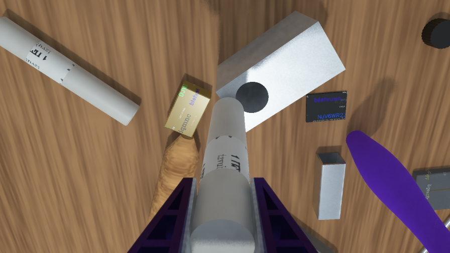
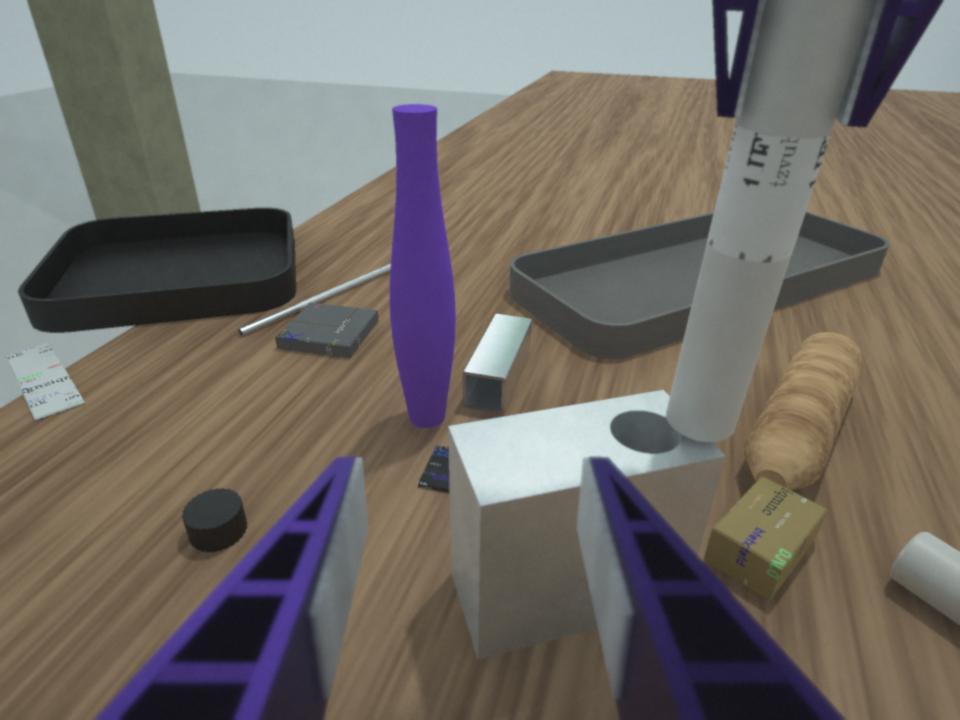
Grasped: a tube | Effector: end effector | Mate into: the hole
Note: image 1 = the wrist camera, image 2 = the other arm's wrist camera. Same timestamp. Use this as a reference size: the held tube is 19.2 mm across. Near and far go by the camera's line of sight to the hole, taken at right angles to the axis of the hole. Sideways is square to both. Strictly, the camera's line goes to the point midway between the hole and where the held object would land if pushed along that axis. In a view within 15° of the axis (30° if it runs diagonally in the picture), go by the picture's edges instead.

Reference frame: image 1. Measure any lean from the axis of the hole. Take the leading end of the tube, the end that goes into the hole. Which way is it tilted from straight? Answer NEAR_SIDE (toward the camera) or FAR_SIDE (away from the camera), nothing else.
FAR_SIDE
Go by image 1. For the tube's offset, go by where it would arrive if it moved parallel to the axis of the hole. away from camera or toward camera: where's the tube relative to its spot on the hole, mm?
away from camera, 6.9 mm
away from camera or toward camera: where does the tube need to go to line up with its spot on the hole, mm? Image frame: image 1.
toward camera, 6.9 mm
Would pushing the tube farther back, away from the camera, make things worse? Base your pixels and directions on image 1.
Yes
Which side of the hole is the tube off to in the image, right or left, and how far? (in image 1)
Left, 15.2 mm
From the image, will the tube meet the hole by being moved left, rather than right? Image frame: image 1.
No
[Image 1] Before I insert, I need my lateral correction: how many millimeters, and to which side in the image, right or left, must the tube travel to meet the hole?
15.2 mm, right
